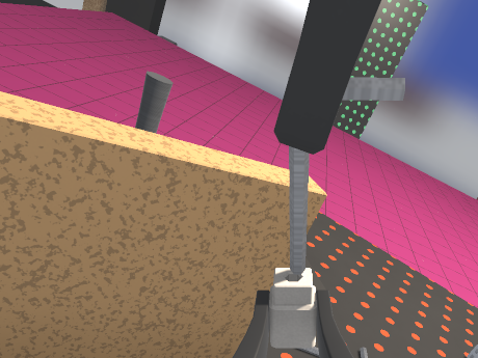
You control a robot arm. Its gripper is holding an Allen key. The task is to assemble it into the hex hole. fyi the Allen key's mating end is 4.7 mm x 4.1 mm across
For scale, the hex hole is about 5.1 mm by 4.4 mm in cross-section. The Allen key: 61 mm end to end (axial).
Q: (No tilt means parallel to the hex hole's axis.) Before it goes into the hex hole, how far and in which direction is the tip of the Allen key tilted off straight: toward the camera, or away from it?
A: 20° away from the camera
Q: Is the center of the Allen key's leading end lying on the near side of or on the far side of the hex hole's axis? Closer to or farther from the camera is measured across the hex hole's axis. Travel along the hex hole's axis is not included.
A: Far side
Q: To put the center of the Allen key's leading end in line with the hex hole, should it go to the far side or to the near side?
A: Near side
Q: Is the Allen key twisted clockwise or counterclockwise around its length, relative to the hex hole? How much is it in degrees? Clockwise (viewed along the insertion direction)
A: Can't tell exactly from this view: somewhere between 5 degrees clockwise and 24 degrees counterclockwise. I'd look again from closer, or from another side.
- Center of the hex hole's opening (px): [293, 276]
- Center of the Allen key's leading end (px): [297, 269]
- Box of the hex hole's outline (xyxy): [285, 272, 300, 280]
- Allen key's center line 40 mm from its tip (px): [299, 164]
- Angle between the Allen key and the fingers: 25 degrees
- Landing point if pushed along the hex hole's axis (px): [297, 271]
